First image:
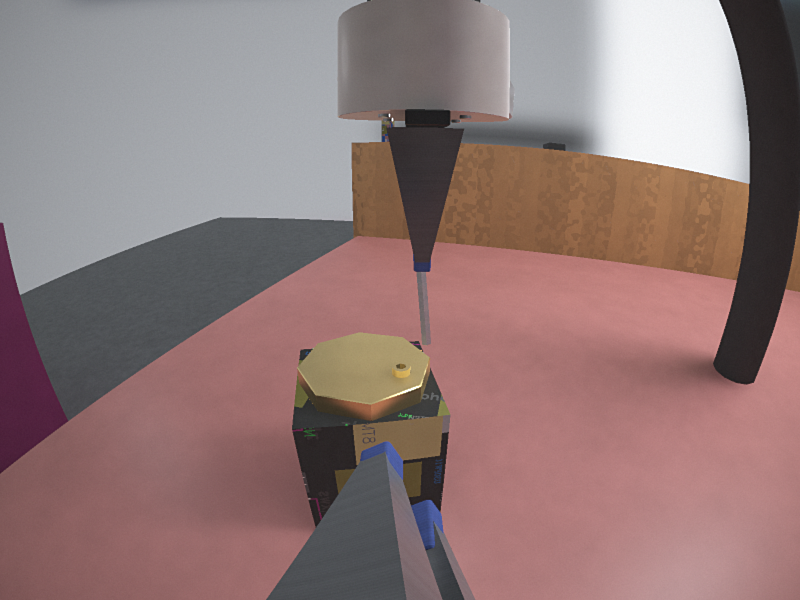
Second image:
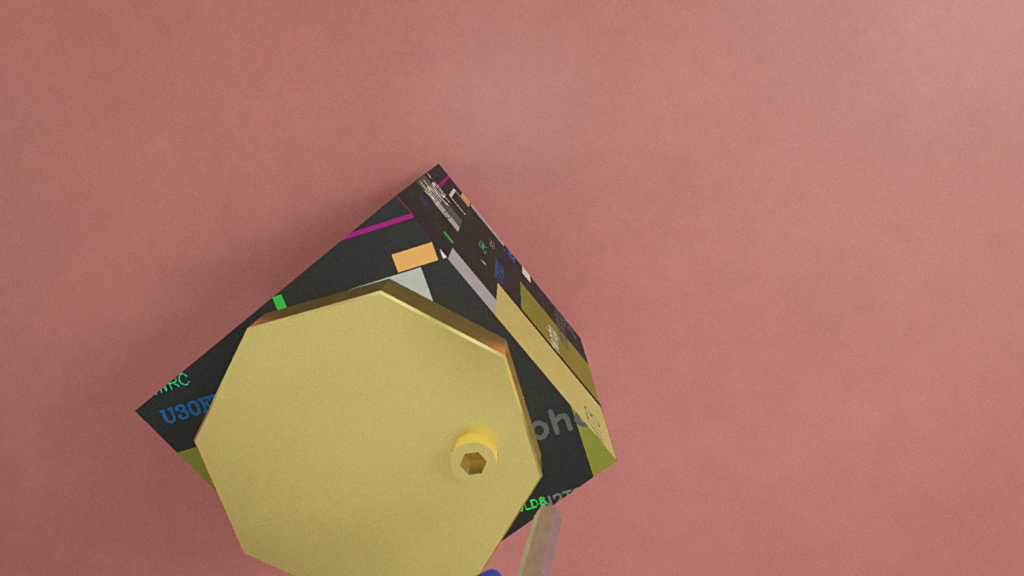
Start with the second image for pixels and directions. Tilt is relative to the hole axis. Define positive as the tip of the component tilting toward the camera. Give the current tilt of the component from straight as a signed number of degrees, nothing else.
-7.0
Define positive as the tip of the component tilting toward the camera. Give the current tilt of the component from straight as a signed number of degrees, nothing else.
-7.0
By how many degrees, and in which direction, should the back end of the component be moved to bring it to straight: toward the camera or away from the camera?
7.0°, away from the camera
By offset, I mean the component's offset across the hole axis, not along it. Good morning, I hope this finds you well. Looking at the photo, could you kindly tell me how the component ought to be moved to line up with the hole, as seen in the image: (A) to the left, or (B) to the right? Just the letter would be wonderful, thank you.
A
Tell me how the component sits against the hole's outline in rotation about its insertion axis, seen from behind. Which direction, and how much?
Clockwise, 10.4 degrees
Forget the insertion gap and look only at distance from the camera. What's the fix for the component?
Move it toward the camera.
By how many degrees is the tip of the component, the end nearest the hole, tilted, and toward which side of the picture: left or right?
9.7° to the right
